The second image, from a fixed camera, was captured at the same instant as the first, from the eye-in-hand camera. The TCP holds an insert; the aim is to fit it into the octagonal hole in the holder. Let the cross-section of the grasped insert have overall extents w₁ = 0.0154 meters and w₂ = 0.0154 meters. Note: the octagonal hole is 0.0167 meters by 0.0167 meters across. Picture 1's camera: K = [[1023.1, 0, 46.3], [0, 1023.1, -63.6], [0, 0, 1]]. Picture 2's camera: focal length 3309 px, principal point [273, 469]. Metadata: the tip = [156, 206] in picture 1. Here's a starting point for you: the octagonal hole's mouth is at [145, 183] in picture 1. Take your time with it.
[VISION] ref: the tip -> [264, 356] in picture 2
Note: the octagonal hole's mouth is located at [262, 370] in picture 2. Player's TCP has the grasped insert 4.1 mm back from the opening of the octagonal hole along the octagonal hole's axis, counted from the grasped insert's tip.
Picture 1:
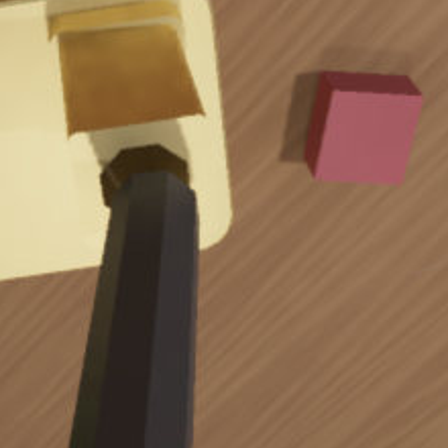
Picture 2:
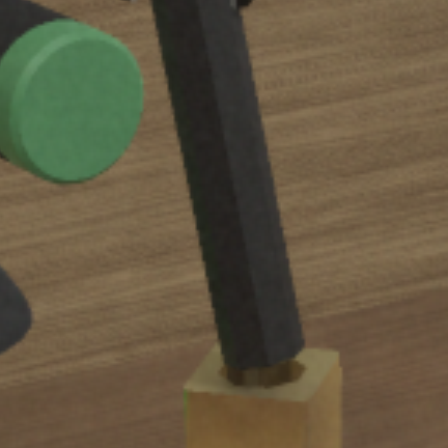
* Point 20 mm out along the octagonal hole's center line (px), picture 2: [260, 277]

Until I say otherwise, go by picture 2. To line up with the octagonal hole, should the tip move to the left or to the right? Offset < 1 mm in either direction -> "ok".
ok

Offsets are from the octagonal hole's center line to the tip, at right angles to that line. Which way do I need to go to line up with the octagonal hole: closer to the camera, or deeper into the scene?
Deeper into the scene.

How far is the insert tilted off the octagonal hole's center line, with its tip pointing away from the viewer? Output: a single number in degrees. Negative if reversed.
-6
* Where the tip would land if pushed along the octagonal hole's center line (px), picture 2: [265, 375]
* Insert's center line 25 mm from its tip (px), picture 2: [241, 237]
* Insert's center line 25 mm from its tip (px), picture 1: [147, 295]
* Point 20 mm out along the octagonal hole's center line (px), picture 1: [160, 253]

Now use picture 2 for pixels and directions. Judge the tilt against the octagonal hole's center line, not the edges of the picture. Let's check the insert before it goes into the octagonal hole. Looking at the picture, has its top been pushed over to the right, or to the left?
Left
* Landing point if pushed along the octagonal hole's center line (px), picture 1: [153, 193]

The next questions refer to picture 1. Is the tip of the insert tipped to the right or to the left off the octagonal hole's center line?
Right

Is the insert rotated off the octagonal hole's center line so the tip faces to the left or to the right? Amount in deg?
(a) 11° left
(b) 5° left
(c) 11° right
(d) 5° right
c
